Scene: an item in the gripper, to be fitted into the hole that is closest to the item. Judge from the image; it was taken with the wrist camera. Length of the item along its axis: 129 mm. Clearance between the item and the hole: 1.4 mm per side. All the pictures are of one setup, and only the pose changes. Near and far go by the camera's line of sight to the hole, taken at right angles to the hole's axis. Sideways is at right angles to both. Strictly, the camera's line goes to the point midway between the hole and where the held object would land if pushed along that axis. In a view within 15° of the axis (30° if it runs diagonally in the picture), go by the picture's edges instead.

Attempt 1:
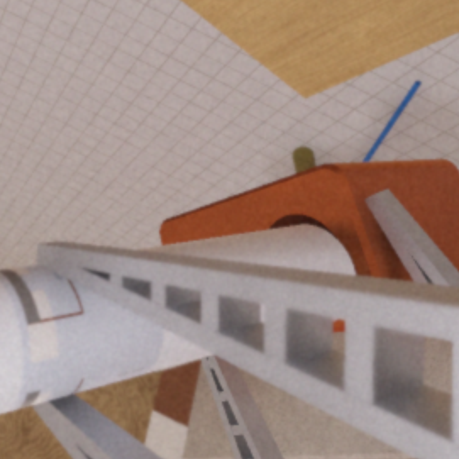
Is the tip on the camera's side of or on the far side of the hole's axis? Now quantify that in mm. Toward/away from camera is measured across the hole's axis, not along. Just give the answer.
6.5 mm to the camera's side

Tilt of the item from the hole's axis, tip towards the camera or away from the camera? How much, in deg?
1° towards

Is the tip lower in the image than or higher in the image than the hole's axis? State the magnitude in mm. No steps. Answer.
2.5 mm lower

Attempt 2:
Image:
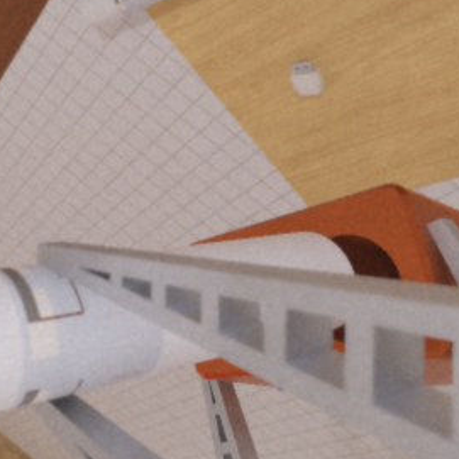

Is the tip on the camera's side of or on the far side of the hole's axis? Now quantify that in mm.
6.4 mm to the far side

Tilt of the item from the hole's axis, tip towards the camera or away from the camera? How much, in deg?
1° towards

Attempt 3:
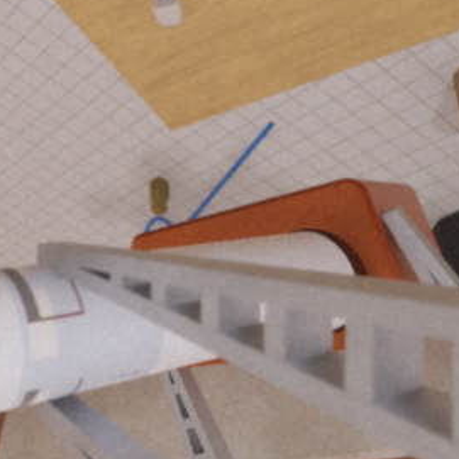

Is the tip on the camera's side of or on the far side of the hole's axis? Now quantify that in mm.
2.2 mm to the camera's side

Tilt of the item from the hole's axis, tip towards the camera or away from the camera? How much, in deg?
18° towards

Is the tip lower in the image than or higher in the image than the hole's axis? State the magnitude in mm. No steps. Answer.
0.1 mm higher

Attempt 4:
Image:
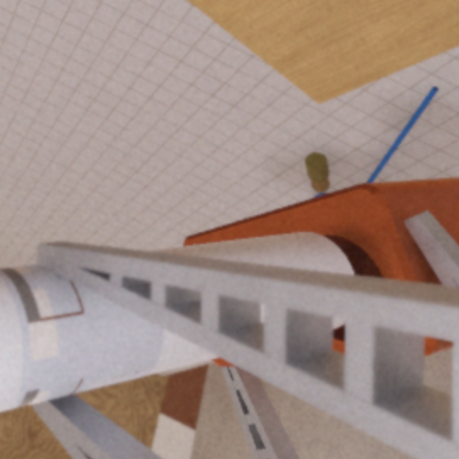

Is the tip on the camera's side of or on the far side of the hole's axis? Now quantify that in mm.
0.5 mm to the far side

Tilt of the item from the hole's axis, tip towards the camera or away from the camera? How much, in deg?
0°

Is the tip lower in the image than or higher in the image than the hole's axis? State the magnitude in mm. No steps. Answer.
3.0 mm higher

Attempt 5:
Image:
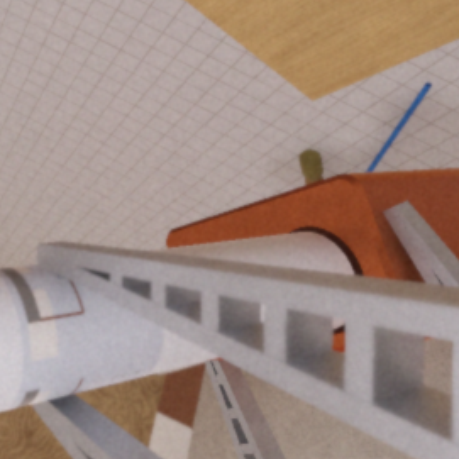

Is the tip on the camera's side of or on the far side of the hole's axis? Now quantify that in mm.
0.0 mm

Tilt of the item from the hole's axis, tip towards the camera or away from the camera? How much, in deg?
0°

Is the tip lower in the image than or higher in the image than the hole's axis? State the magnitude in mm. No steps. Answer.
0.0 mm
